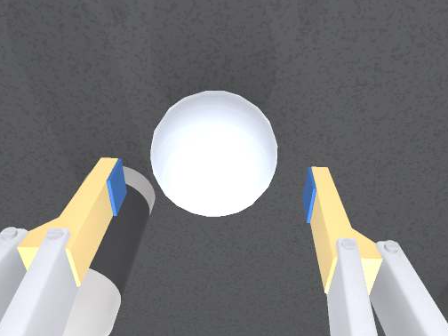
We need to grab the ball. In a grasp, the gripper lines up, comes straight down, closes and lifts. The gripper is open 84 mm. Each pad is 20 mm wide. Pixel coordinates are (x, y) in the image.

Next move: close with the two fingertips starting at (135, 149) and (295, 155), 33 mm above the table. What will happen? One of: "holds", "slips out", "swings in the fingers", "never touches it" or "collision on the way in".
holds
